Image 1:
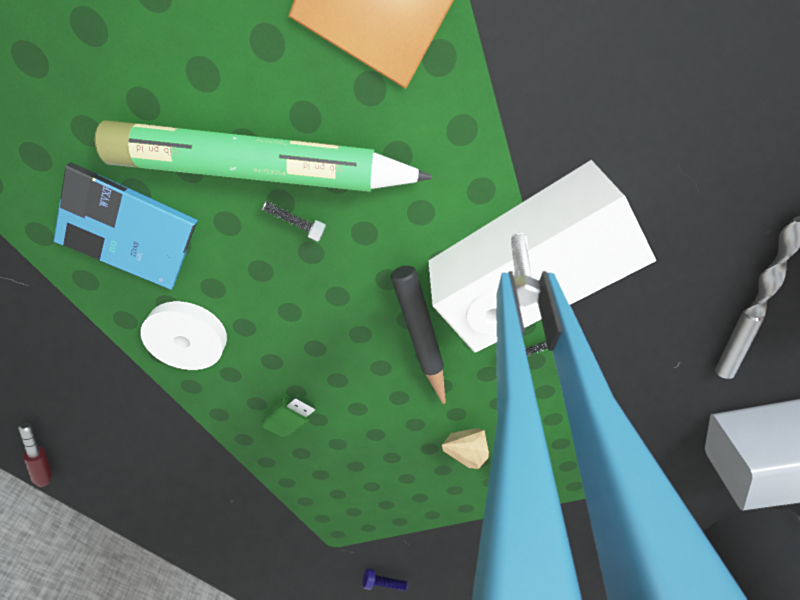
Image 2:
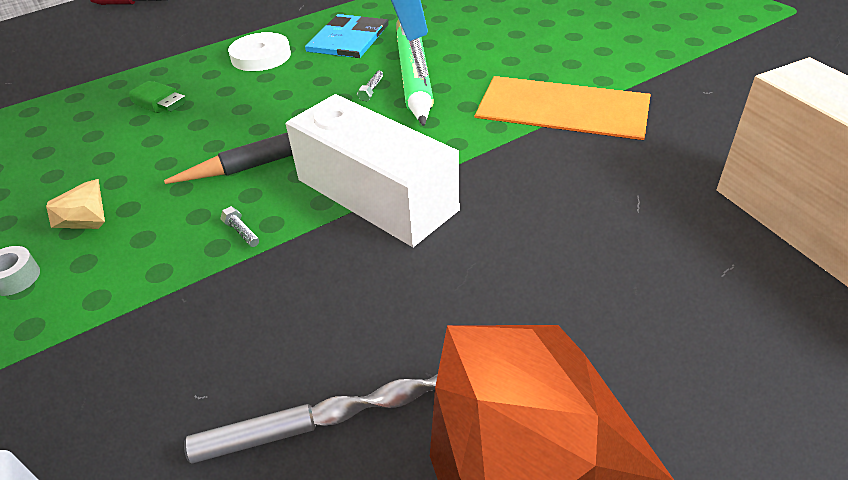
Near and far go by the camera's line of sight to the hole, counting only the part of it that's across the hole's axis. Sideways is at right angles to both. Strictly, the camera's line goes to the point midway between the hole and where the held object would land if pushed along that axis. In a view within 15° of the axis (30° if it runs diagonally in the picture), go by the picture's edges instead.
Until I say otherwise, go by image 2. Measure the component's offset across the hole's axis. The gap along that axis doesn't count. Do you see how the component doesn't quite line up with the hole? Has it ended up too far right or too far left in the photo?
It's ended up too far right.

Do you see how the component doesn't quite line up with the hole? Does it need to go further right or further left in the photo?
It needs to go further left.

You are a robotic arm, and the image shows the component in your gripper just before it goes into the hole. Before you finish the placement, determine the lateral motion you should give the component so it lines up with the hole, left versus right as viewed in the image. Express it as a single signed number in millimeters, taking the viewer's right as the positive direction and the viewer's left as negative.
-42.4 mm

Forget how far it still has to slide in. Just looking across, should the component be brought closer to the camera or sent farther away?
closer

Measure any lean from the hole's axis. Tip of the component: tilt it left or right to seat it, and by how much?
Left by 10°

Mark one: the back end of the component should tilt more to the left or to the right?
right

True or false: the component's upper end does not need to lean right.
false

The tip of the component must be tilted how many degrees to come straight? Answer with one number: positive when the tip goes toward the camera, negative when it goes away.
-5°

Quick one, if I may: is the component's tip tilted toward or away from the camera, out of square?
Toward
